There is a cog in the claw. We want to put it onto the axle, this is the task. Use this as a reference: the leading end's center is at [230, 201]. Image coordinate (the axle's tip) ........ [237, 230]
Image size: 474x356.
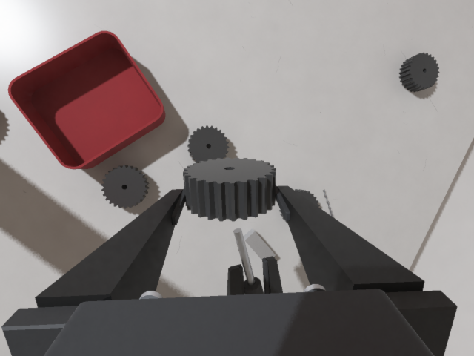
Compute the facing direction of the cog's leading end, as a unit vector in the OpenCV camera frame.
[0.02, 0.95, 0.31]

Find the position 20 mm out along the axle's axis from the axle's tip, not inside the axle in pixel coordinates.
[229, 202]

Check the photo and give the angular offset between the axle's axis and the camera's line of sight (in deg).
60.8

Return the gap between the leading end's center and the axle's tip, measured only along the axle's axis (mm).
22

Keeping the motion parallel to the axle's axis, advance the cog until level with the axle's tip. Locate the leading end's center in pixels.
[239, 233]

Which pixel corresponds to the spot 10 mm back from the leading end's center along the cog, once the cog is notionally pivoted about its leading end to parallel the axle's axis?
[226, 185]

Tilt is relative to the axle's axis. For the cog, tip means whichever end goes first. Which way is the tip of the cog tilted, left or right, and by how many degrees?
Left, 12.2 degrees

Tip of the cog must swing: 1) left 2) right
2

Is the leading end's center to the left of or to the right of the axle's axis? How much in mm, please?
1 mm right

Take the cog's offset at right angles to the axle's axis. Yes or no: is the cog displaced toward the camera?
Yes
